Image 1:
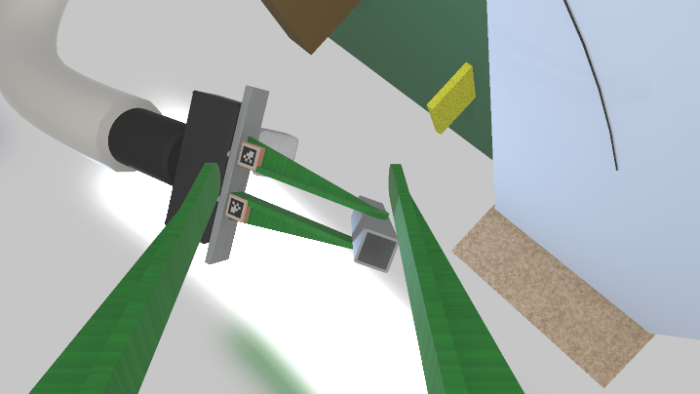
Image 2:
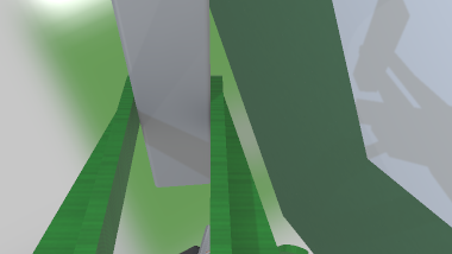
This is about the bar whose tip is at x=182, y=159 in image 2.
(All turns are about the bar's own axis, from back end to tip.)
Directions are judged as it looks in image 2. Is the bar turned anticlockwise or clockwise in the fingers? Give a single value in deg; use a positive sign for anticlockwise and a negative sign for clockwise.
4
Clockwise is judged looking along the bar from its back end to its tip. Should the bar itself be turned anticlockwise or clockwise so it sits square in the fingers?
Clockwise
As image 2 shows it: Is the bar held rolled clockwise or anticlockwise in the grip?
Anticlockwise
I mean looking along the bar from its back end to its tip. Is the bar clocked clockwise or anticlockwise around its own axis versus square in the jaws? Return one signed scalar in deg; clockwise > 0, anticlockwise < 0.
-4
